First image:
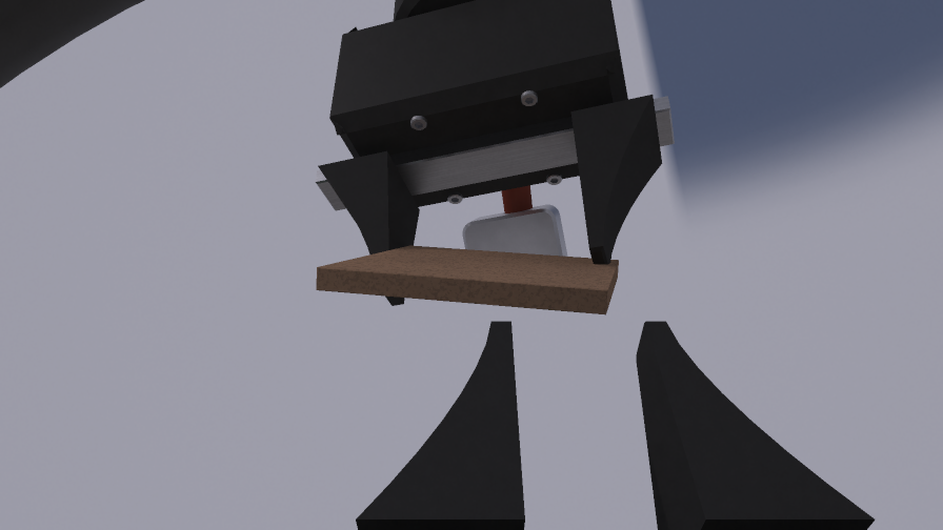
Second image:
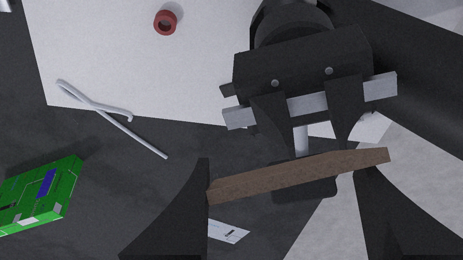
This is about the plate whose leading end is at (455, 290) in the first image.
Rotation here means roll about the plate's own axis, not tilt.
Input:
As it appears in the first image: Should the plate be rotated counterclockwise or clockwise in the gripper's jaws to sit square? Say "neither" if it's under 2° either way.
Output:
Counterclockwise
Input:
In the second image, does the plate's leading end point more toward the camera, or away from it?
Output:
Away
